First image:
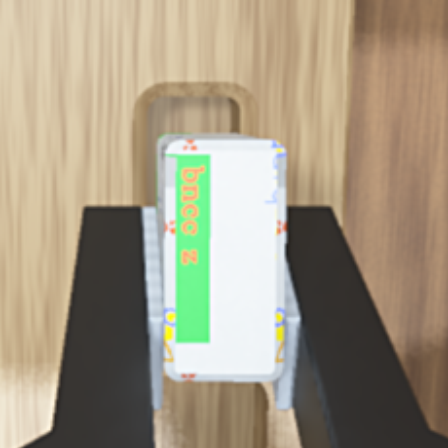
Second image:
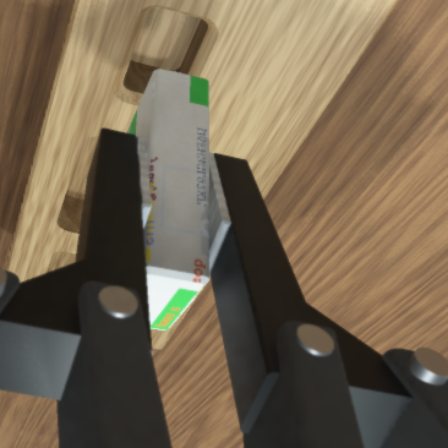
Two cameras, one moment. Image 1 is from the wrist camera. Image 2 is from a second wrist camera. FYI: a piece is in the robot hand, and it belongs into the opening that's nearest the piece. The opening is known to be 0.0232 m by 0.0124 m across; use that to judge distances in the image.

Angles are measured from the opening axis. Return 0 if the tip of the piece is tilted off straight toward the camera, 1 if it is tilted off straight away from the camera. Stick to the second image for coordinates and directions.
0

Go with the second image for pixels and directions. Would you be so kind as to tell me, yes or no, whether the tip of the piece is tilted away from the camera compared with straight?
No

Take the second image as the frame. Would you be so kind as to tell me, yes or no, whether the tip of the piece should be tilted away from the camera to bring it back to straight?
Yes

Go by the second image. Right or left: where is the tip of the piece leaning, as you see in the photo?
left

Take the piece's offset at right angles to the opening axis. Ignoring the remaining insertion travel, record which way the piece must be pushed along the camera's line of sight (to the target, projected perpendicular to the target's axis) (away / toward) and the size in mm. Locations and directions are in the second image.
Away, 1.8 mm

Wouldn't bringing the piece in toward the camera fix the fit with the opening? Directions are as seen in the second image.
No

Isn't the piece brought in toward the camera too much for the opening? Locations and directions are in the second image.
Yes

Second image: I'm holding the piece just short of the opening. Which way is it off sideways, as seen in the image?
Right.
